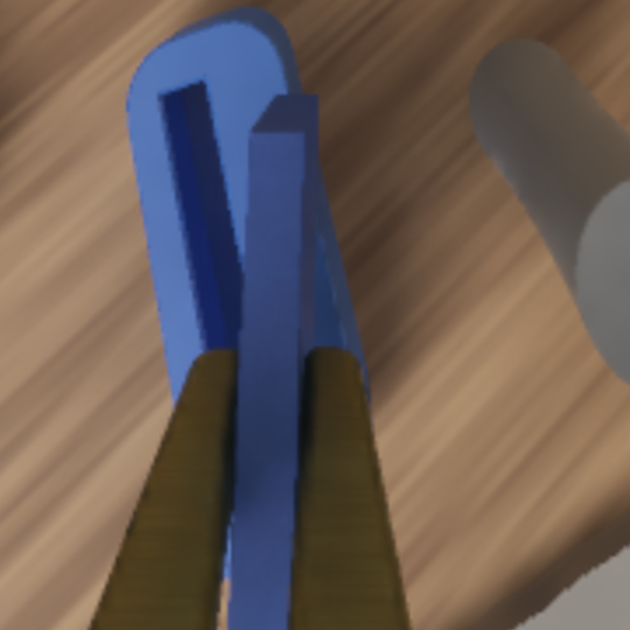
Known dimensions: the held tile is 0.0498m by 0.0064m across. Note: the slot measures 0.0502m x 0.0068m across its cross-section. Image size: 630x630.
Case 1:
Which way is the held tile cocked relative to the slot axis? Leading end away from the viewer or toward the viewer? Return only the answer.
Away
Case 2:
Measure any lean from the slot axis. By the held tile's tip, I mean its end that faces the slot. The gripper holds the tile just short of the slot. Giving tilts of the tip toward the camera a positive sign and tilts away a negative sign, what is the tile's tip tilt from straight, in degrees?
-3.3°
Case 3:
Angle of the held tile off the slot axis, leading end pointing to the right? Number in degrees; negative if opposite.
1.3
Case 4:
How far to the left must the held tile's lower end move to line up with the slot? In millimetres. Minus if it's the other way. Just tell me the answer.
11
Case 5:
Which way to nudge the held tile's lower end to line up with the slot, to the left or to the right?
Left
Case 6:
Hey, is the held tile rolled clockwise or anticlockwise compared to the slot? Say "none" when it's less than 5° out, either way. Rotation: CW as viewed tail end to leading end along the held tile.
Clockwise
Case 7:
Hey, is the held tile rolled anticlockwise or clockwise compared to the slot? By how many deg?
Clockwise, 16.8°
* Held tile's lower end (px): (291, 311)
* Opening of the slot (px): (219, 285)
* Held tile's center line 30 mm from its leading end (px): (273, 395)
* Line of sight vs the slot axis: 16.9°
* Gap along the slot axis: 7 mm
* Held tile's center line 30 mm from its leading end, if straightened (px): (274, 417)
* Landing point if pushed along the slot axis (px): (295, 292)
